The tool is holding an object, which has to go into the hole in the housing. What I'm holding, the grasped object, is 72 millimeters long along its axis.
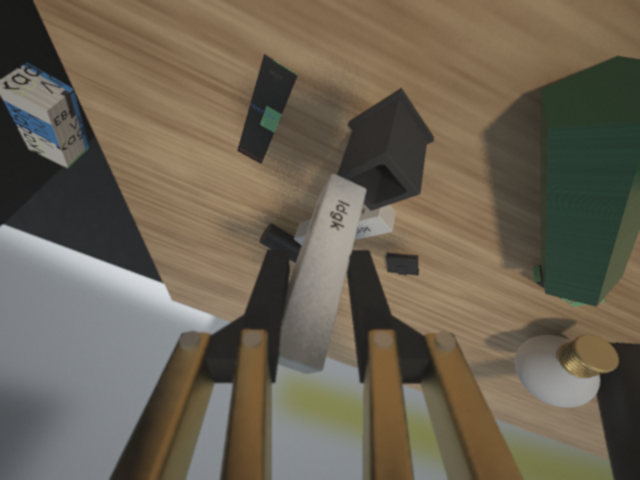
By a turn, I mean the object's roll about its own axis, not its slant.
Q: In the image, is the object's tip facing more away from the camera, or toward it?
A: Away
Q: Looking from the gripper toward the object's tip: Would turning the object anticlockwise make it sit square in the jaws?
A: Yes
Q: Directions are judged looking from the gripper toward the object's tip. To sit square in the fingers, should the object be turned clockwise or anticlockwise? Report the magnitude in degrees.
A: Anticlockwise, 20°
